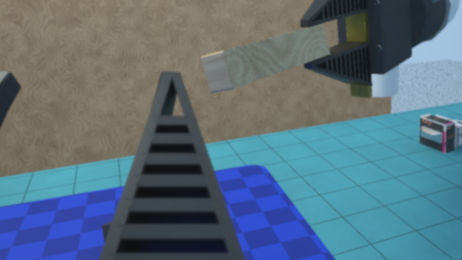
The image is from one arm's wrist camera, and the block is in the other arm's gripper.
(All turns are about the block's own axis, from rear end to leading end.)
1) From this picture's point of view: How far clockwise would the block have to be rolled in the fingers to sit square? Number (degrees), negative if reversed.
13
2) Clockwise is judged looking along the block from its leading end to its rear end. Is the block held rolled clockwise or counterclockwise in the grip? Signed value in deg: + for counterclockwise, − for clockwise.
13
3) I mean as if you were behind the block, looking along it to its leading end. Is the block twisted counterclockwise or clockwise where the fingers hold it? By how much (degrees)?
13 deg clockwise
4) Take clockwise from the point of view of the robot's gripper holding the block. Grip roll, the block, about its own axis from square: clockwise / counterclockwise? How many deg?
13 deg clockwise
